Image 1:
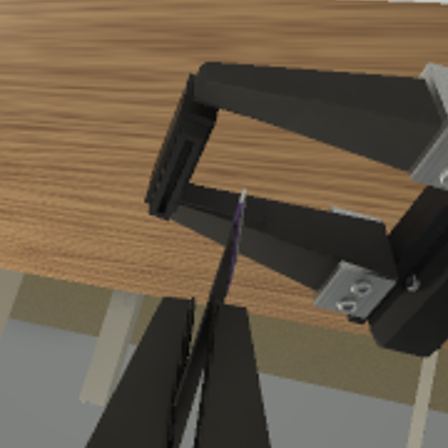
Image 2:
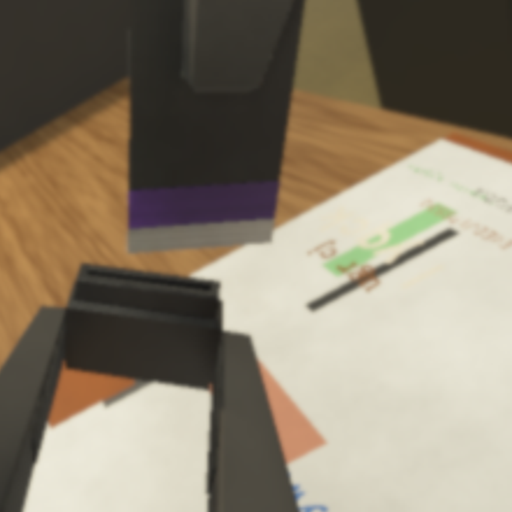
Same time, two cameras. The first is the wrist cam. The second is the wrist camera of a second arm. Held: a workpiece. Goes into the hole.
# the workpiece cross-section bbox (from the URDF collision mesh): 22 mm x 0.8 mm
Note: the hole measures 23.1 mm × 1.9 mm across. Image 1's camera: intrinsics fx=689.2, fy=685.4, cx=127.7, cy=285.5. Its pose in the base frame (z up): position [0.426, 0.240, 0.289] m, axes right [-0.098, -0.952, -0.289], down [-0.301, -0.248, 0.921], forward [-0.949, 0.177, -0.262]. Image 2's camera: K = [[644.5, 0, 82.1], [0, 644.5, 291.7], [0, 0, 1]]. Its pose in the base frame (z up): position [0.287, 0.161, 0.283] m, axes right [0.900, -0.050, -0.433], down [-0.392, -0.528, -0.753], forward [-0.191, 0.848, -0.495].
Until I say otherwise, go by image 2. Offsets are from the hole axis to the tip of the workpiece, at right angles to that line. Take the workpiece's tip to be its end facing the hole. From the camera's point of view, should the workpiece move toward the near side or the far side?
Toward the far side.
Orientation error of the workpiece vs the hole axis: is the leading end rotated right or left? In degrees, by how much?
4 deg right
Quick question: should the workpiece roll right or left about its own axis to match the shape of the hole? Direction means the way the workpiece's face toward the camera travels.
Left
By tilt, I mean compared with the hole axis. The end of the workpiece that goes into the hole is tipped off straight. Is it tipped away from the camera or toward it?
toward
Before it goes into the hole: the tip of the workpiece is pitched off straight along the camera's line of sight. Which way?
Toward the lens
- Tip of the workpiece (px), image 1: [239, 228]
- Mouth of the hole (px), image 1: [174, 179]
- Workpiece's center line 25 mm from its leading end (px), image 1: [212, 314]
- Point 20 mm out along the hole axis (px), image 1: [161, 234]
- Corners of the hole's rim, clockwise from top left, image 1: [186, 140], [194, 143], [163, 214], [156, 212]
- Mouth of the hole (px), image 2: [148, 279]
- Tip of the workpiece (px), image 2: [199, 247]
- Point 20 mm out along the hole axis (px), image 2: [159, 185]
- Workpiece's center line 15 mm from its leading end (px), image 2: [207, 151]
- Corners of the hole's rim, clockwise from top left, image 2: [89, 268], [210, 284], [210, 290], [87, 273]
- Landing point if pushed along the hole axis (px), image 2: [184, 338]
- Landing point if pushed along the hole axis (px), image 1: [245, 176]
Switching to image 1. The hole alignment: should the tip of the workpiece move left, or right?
Left
